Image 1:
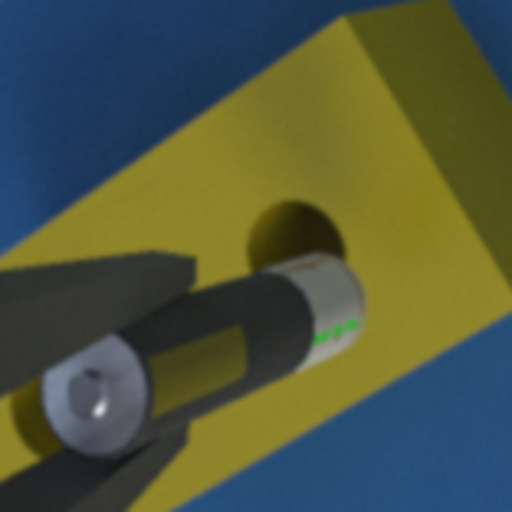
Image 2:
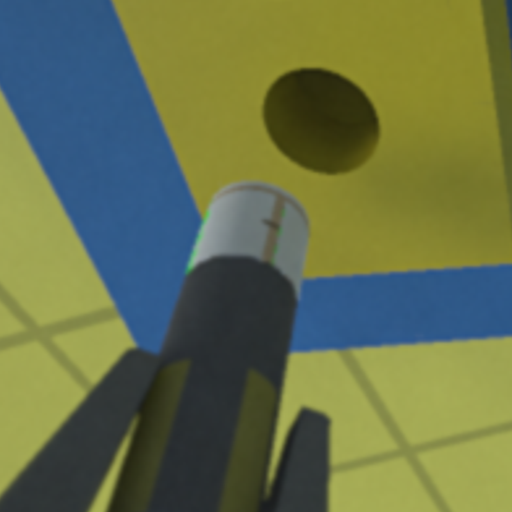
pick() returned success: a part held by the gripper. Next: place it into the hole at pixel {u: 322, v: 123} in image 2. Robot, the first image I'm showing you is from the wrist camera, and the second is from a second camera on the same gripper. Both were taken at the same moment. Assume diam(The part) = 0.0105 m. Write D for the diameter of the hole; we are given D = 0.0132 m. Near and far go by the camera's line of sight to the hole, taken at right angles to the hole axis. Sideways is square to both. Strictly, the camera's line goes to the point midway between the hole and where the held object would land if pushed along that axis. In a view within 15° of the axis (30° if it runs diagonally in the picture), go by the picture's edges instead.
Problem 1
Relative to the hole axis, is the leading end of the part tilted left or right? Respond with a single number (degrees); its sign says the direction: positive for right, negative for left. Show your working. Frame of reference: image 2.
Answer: Leading end at (260, 220)
30 mm back along its center line: (210, 418)
If it were straight, that would be at (162, 406)
The difference has a component of 49.4 px right
At about 13.15 px/mm, that's 49.4 / 13.15 = 3.8 mm
Its tail end leans asin(3.8 / 30) = 7° that way, so its leading end points left
Final answer: -7
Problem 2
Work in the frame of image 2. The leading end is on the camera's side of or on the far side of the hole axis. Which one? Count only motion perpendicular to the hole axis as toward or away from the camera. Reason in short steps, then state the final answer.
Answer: Image 2: leading end at (260, 220), hole at (322, 123)
Image 1: leading end at (323, 303), hole at (296, 255)
Let g be the gap along the axis, d the offset away from image 2's camera, and s the offset to the right in image 2
s ≈ -1.0 mm
In image 2 it looks 12.7 mm out along the axis: 0.46 g + 0.89 d + 0.01 s = 12.7
In image 1 it looks -0.1 mm out along the axis: 0.49 g - 0.7 d - 0.52 s = -0.1
Solving: g = 11.0 mm, d = 8.6 mm
Final answer: far side
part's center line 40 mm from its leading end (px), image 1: (121, 380)
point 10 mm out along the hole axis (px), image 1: (258, 277)
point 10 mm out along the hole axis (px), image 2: (302, 162)
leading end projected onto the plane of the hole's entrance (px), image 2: (284, 174)
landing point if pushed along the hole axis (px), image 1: (362, 276)
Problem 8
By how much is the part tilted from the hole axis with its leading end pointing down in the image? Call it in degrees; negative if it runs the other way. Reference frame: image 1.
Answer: 7
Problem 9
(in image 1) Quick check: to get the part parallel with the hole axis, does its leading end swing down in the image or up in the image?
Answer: up
